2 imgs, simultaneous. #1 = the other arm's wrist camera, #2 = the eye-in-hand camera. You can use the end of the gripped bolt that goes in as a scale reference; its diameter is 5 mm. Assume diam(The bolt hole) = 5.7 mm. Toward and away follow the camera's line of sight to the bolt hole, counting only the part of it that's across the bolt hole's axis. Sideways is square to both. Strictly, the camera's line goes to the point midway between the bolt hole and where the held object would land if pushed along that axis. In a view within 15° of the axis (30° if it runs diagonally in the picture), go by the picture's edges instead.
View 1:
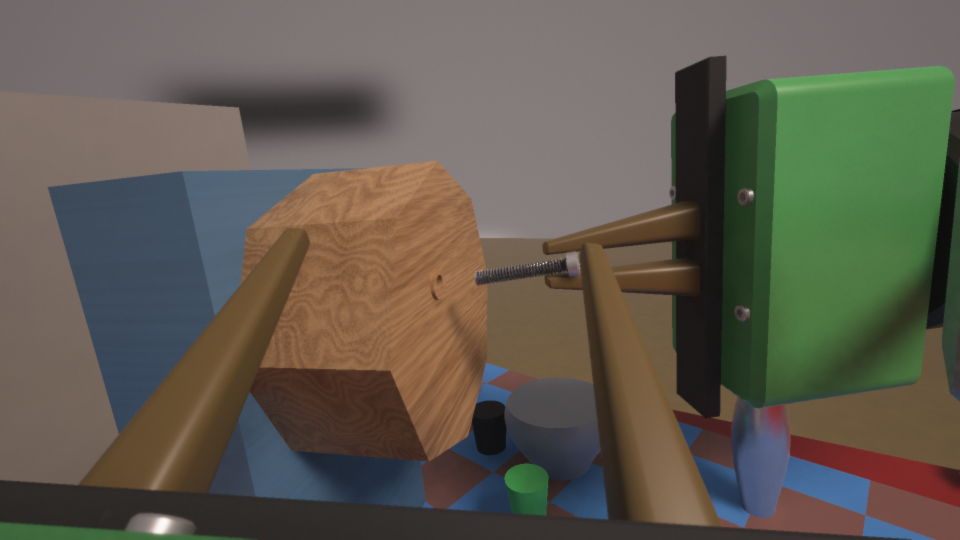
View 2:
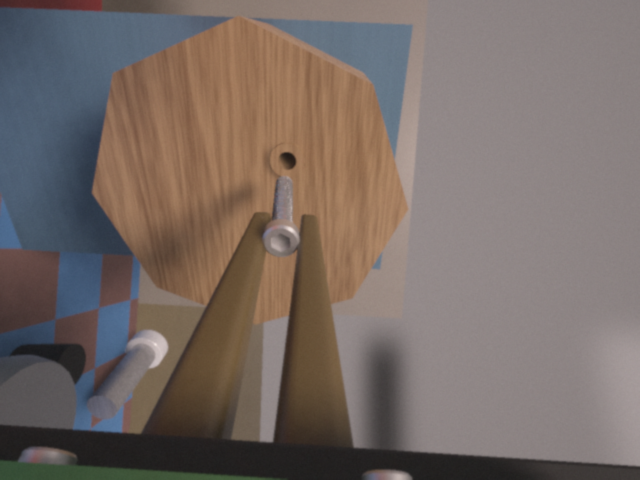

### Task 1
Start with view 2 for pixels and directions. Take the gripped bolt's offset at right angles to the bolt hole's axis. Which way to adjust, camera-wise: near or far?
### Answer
Near.

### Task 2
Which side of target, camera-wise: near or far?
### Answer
Far.

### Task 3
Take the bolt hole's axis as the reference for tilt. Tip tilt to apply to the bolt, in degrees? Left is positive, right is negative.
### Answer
-6°

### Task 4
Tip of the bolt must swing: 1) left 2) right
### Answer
2

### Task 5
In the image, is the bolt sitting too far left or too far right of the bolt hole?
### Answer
Right
